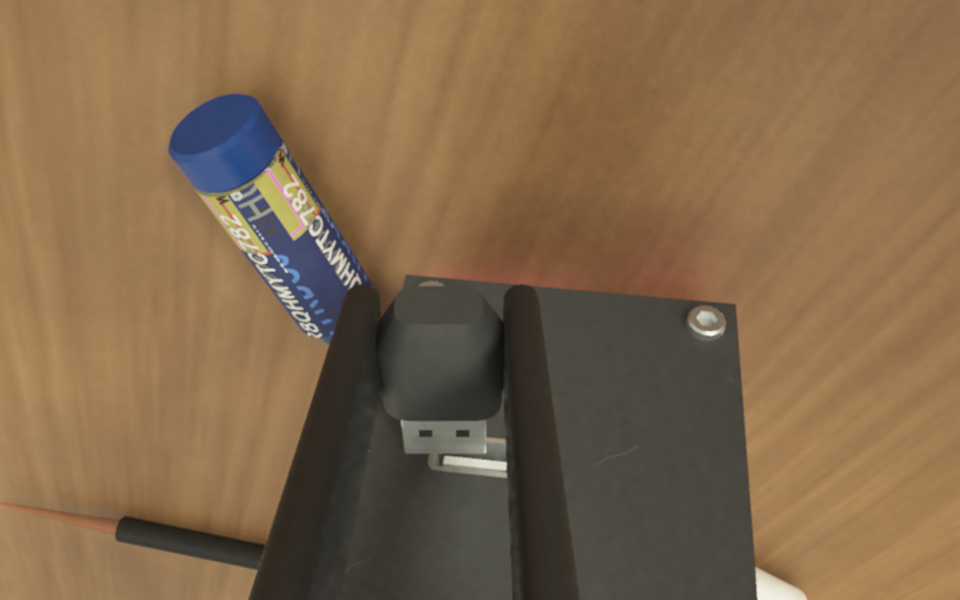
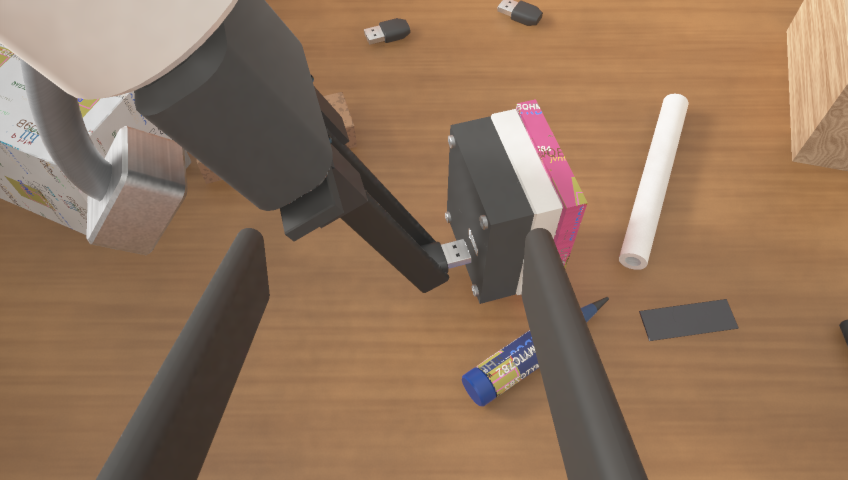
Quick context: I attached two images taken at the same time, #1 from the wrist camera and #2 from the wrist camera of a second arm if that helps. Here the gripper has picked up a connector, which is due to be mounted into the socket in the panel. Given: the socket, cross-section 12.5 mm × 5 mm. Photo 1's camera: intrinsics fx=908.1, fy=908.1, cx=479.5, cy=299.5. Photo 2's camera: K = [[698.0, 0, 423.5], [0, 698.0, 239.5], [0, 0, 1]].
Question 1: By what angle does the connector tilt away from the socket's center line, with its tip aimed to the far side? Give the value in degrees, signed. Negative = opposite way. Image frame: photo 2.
-1
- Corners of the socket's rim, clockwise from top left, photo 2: [469, 228], [477, 249], [476, 255], [468, 234]
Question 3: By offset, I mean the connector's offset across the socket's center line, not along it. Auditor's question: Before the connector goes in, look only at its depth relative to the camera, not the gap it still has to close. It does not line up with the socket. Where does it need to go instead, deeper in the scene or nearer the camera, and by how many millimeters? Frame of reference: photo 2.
Deeper in the scene, 2.7 mm
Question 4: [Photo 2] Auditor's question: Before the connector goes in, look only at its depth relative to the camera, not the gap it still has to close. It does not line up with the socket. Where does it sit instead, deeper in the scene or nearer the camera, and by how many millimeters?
Nearer the camera, 2.7 mm
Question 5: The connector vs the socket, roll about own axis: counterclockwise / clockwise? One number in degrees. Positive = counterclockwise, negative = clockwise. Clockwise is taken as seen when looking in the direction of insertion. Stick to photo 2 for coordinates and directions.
7
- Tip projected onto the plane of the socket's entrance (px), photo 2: [476, 248]
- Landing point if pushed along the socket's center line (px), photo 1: [446, 455]
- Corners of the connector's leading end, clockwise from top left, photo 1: [406, 428], [485, 428], [486, 454], [404, 454]
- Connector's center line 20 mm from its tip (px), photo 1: [441, 360]
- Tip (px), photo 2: [467, 250]
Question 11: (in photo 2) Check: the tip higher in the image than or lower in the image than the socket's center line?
Lower
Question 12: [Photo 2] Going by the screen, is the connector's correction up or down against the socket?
The correction is up on the screen.
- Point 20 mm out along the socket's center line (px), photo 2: [433, 251]
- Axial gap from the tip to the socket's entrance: 4.3 mm
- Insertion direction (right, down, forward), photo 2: [0.96, -0.24, 0.14]
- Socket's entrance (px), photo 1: [475, 455]
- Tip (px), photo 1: [445, 441]
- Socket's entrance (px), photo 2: [473, 241]
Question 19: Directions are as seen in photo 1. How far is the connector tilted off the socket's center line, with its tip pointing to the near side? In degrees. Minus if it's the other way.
1
